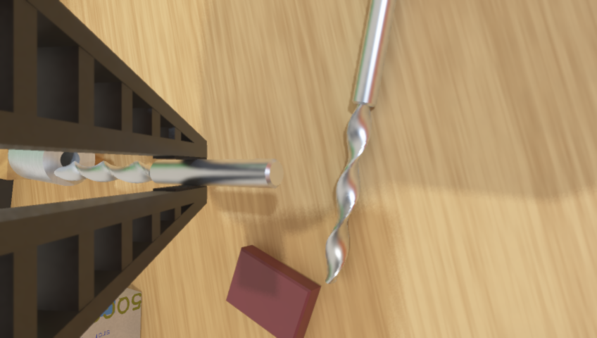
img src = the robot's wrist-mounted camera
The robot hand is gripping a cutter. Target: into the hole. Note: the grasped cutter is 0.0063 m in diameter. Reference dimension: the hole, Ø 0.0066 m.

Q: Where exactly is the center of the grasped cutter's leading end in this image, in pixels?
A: [63, 170]

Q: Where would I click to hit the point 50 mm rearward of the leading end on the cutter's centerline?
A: [166, 172]

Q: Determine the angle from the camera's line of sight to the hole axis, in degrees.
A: 29°

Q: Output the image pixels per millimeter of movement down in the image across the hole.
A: 3.0

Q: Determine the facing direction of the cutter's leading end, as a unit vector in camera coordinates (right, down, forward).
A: [-0.83, 0.00, 0.56]

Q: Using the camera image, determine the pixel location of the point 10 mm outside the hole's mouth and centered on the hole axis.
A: [86, 161]

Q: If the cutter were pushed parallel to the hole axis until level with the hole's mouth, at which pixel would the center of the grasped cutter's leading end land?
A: [58, 170]

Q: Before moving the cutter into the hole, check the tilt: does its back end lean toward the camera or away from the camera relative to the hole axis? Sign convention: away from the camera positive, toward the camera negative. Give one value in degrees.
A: -1

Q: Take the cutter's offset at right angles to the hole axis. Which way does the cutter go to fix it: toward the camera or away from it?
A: Away from the camera, 3 mm.

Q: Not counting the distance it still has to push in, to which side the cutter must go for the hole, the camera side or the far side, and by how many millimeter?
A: To the far side, 3 mm.

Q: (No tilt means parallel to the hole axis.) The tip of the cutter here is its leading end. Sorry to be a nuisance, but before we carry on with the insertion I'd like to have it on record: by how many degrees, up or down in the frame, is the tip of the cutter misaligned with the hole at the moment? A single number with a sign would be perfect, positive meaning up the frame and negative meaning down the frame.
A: -4°

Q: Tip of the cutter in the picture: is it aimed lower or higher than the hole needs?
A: lower

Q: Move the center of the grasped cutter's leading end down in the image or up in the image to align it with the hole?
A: Up

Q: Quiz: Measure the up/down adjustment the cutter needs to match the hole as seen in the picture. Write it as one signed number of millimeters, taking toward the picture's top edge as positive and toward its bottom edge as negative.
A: +4 mm

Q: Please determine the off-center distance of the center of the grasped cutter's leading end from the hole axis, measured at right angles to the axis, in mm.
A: 5 mm
